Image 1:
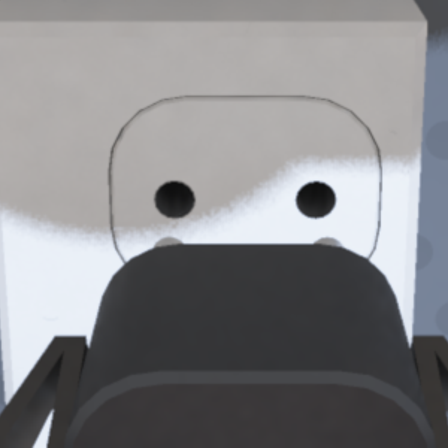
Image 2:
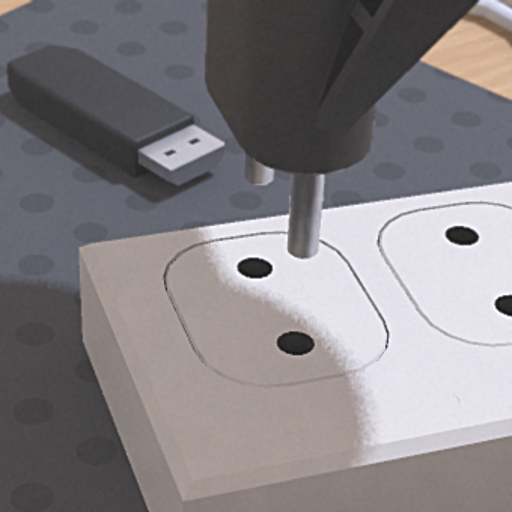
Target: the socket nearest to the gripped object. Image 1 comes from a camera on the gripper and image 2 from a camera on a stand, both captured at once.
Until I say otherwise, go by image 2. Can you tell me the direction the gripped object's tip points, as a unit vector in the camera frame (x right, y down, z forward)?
[-0.07, 0.74, 0.67]

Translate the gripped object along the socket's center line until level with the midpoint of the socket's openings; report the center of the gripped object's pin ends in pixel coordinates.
[274, 302]

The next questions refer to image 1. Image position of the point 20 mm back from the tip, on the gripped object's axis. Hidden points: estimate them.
[249, 334]

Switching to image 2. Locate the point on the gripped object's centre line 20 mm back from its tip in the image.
[288, 89]

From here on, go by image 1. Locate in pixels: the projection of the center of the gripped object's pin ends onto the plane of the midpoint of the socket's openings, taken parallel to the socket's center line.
[248, 200]

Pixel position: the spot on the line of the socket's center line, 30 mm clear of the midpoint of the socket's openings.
[244, 307]

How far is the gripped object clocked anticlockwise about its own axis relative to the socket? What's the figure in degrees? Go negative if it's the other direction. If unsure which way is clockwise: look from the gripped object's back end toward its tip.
0

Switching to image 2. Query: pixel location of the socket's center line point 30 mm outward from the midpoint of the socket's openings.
[285, 129]

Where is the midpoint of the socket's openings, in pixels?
[274, 304]

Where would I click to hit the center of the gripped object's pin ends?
[280, 214]

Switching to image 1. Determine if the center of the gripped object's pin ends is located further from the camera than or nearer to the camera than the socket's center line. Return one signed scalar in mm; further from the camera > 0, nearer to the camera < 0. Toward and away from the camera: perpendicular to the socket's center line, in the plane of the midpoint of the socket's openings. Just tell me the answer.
0.1

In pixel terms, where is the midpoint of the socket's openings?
[245, 199]

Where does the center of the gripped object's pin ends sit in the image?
[248, 251]

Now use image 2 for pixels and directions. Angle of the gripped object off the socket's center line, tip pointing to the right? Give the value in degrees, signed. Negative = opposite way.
0
